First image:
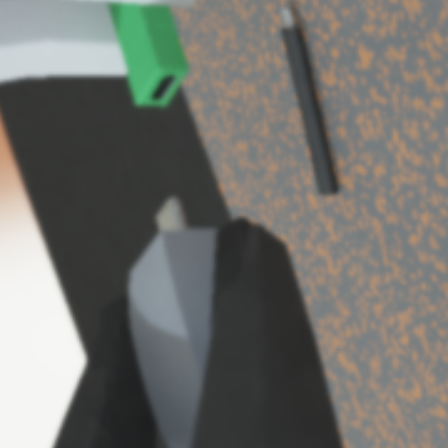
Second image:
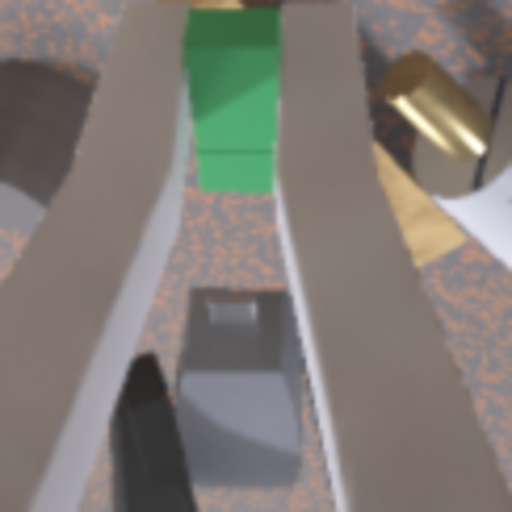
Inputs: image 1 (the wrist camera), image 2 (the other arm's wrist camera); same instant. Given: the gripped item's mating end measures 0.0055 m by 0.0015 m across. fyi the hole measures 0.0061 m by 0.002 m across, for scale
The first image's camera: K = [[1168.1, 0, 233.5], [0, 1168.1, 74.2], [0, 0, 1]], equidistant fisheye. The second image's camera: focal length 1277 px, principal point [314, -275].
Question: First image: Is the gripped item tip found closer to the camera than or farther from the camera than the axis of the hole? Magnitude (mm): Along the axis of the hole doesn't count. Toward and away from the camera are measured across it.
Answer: 0.1 mm farther

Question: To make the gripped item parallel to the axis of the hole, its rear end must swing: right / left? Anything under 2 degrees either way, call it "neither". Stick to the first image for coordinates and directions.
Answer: neither

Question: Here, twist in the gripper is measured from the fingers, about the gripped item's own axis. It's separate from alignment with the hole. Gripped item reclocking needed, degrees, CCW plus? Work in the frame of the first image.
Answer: -23°

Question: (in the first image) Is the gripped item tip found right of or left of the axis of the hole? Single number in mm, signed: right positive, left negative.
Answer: -4.3

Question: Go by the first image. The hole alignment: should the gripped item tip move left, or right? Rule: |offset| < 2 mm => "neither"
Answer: Right

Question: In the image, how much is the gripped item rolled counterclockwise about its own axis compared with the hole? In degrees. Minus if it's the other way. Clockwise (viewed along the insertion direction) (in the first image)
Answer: 0

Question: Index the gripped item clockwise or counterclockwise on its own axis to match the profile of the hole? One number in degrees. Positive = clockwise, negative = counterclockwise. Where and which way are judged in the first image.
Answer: 0

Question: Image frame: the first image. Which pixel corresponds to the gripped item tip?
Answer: [167, 208]

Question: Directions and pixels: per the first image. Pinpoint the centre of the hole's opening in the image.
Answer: [163, 88]

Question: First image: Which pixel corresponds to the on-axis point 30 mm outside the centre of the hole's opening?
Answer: [220, 272]

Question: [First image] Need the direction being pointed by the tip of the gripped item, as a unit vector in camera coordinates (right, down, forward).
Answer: [-0.28, -0.80, 0.53]

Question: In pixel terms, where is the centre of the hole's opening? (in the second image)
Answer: [245, 173]

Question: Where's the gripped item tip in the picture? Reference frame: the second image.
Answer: [232, 298]

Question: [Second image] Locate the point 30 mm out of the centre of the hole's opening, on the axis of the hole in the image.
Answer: [258, 321]

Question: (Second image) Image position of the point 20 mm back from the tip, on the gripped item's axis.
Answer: [241, 386]

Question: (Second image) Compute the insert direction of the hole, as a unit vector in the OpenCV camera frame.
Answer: [-0.02, -0.81, -0.59]

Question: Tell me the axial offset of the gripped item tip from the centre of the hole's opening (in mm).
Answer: 18.6

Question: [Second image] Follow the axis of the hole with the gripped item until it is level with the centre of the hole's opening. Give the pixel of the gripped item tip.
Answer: [221, 203]

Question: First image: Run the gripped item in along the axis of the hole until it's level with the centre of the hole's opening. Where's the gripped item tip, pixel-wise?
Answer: [134, 97]

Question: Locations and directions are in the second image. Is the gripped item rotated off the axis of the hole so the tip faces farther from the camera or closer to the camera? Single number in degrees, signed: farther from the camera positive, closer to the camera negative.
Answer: 0

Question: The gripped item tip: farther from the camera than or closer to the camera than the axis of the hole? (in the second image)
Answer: Closer

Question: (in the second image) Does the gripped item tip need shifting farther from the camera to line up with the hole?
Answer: Yes
